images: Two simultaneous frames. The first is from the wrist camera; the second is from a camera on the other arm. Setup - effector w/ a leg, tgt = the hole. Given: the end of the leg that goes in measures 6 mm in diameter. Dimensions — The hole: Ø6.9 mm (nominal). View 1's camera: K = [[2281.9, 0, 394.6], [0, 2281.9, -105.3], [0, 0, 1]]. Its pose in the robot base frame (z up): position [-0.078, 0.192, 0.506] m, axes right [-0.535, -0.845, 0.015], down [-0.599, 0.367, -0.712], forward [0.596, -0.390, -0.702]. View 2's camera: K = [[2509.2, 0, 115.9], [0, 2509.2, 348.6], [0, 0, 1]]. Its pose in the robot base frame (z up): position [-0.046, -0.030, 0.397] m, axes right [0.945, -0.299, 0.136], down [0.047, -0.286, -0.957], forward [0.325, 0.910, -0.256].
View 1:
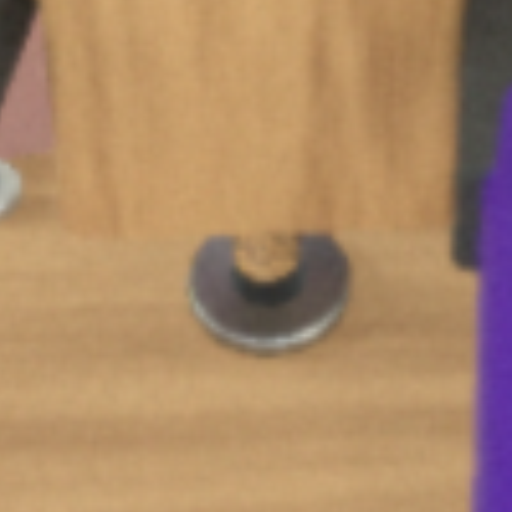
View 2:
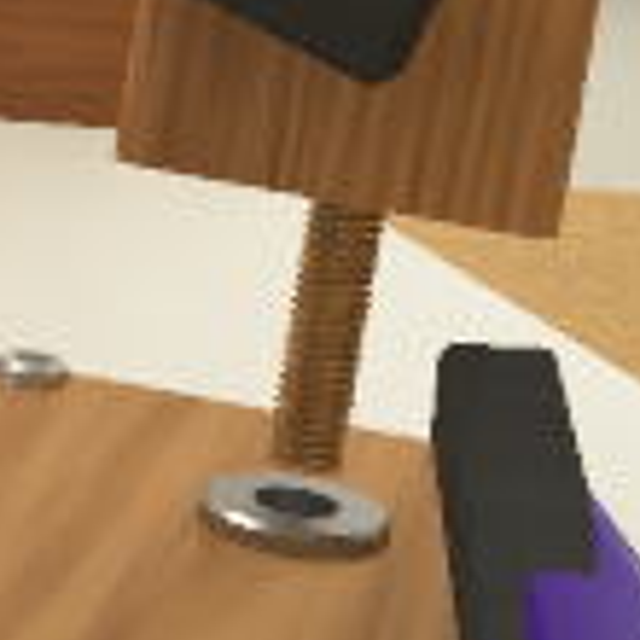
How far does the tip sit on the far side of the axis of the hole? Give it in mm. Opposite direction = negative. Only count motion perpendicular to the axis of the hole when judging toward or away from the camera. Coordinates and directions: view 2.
0.2

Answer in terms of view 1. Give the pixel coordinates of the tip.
[266, 253]

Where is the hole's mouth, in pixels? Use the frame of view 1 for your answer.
[269, 274]

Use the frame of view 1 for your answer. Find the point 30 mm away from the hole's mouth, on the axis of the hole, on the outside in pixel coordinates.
[260, 50]

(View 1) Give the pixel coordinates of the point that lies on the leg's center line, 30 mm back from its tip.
[257, 22]

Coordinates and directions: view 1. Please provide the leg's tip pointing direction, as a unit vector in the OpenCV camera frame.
[-0.02, 0.72, 0.70]

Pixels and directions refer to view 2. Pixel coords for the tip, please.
[303, 462]

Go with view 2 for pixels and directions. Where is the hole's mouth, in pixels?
[296, 501]

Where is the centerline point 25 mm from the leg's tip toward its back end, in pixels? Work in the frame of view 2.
[359, 137]

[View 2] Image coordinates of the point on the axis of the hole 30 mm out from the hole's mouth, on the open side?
[360, 111]

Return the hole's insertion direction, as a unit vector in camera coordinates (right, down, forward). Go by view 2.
[-0.14, 0.96, 0.26]

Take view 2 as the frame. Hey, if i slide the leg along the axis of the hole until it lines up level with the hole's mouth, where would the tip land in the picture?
[297, 501]

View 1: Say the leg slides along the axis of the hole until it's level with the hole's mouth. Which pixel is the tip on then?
[267, 274]
